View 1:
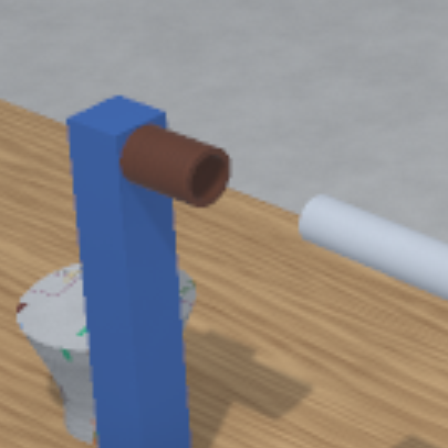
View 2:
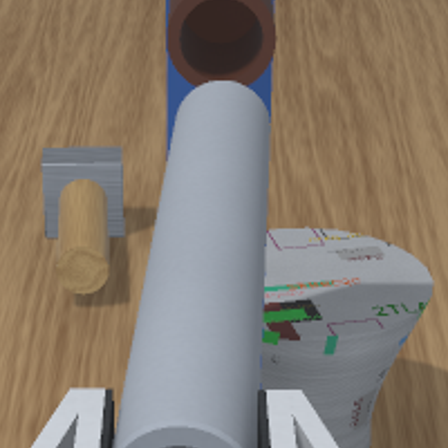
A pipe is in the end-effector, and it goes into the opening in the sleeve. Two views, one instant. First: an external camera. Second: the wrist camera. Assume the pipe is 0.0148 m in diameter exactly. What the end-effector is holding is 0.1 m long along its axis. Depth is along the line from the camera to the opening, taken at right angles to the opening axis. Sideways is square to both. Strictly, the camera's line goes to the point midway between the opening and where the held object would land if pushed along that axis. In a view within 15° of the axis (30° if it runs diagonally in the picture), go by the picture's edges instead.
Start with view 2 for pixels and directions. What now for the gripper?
Tilt the pipe's back end 3° to the right, pivoting on its tip. Then guide it straight in.
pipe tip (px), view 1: [316, 217]
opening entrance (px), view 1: [208, 177]
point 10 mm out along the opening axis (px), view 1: [232, 186]
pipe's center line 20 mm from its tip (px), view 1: [365, 238]
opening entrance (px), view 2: [221, 39]
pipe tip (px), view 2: [222, 127]
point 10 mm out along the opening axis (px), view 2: [221, 57]
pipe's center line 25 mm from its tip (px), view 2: [215, 190]
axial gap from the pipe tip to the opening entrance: 44.4 mm
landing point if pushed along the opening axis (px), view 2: [221, 38]
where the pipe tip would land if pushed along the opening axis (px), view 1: [208, 177]
